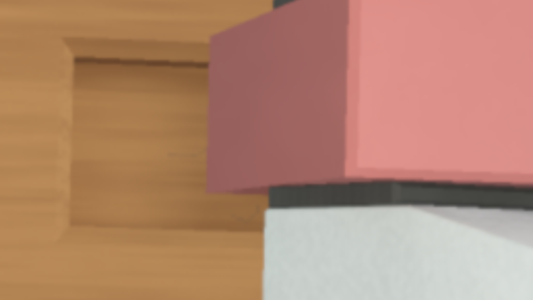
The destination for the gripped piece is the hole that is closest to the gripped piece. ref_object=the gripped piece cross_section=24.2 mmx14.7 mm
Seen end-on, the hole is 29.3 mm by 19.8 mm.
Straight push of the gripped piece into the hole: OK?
Yes. It's lined up and straight, so push it straight in.
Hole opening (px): (198, 144)
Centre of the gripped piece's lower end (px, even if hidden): (330, 119)
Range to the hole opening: 21.9 cm
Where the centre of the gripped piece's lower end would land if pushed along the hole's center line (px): (212, 144)
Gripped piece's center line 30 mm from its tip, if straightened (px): (459, 92)
